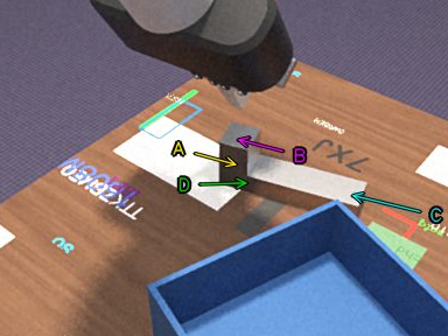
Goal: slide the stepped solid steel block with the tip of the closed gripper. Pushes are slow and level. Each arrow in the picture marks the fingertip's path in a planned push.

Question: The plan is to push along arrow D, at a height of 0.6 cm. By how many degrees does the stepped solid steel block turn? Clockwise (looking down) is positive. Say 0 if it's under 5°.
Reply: 9
